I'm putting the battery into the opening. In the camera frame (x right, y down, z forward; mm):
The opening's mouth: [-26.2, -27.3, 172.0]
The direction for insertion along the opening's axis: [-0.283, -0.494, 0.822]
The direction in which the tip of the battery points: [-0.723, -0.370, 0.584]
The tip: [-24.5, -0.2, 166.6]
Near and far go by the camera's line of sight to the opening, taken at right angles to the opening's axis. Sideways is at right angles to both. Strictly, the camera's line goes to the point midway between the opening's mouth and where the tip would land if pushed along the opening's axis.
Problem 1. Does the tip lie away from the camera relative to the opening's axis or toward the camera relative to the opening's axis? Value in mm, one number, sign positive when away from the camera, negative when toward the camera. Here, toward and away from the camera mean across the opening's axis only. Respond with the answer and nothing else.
19
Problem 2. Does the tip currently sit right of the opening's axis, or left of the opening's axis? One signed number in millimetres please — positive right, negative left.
-9
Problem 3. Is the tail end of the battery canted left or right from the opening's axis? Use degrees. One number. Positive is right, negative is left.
29
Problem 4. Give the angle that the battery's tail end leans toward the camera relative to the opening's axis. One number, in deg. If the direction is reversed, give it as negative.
-9
